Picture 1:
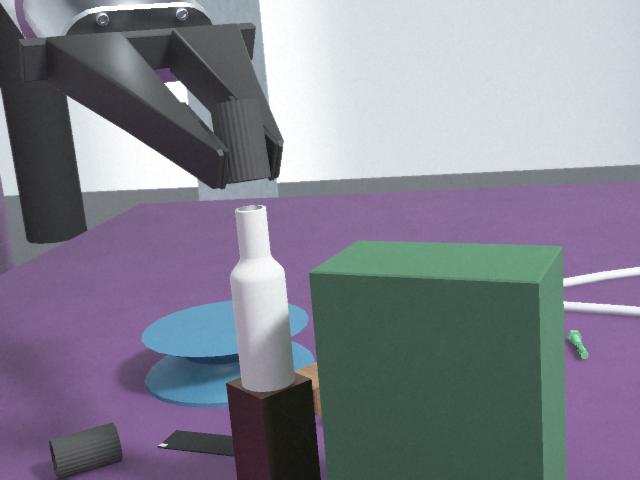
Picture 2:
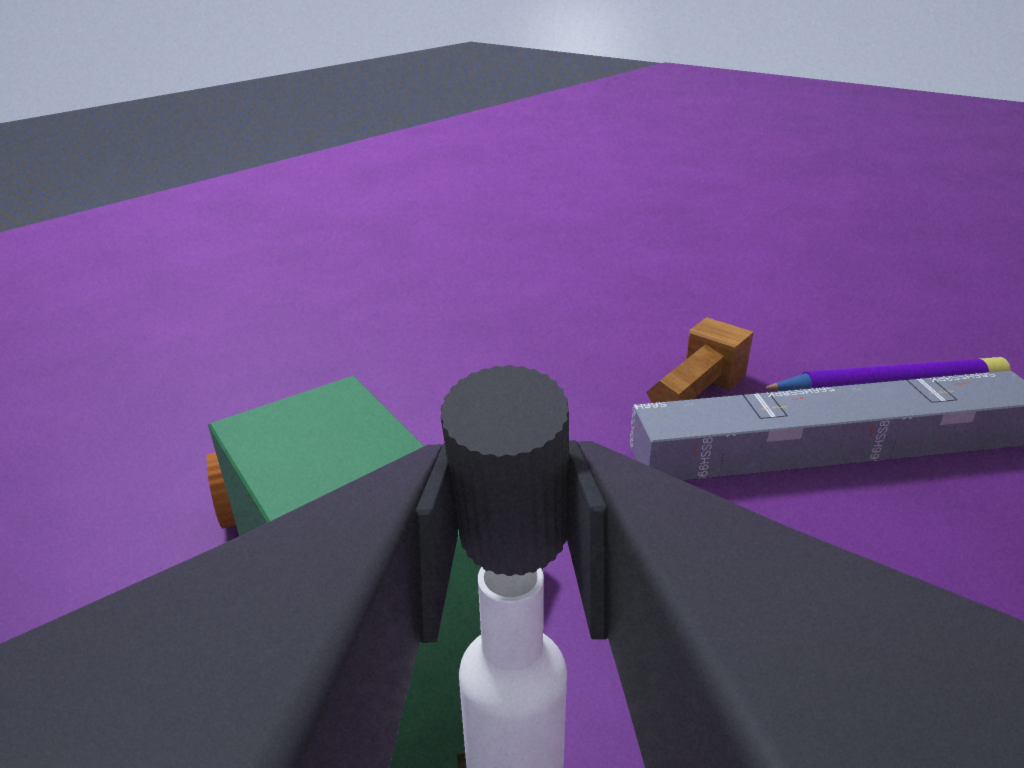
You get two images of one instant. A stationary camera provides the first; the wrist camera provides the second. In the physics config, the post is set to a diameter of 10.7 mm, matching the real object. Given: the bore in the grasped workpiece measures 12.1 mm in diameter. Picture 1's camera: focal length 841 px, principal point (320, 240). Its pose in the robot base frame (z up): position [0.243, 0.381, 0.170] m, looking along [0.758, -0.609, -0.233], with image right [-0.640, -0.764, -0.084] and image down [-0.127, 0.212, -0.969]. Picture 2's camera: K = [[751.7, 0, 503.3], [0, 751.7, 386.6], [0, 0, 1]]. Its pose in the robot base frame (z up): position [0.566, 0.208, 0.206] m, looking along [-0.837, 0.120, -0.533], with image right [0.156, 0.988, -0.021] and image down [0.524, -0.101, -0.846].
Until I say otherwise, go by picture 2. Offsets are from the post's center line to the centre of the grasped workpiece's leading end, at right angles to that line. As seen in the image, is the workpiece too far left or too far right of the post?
Too far right

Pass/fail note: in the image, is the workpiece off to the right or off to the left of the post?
Off to the right
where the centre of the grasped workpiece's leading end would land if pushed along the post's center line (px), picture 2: (514, 573)
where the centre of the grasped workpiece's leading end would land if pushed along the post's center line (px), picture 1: (249, 208)
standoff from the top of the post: 9.8 mm
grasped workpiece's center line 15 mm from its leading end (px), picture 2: (508, 465)
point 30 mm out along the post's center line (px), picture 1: (241, 121)

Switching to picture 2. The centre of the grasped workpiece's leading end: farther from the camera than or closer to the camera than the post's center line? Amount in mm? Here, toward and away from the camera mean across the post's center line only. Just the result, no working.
0.6 mm farther

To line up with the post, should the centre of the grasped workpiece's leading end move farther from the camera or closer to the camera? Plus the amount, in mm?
0.6 mm closer
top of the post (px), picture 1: (250, 208)

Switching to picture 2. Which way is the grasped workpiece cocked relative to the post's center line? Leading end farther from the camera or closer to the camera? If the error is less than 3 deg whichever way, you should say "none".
farther
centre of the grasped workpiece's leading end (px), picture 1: (246, 180)
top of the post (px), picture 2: (510, 576)
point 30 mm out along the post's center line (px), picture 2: (507, 425)
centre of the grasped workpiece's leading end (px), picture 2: (513, 528)

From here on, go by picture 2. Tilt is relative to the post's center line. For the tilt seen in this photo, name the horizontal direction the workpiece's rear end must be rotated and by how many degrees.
Right, 2°
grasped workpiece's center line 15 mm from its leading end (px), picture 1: (239, 137)
